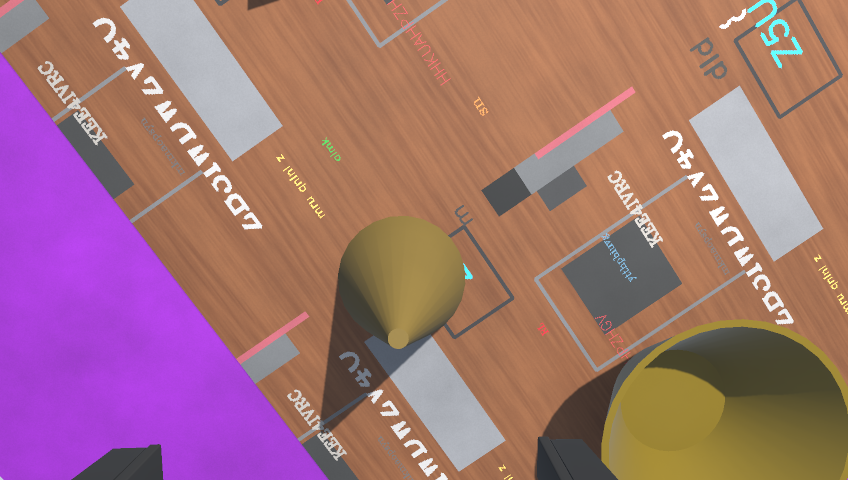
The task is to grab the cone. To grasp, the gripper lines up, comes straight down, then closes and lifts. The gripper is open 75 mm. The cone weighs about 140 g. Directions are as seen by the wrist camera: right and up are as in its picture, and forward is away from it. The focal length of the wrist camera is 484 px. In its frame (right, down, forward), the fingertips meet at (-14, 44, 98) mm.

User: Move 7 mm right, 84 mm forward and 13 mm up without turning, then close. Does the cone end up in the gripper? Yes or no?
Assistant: Yes

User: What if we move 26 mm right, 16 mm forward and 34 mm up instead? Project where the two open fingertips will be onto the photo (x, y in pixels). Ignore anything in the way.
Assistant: (312, 287) and (630, 284)

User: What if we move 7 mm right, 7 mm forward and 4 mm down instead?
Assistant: (215, 468) and (560, 460)

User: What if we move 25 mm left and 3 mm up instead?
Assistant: (40, 450) and (416, 443)

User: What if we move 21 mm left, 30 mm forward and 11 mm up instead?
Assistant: (145, 369) and (431, 365)

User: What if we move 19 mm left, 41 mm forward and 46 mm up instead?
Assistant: (174, 234) and (437, 233)

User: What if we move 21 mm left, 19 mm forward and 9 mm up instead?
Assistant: (119, 389) and (432, 384)
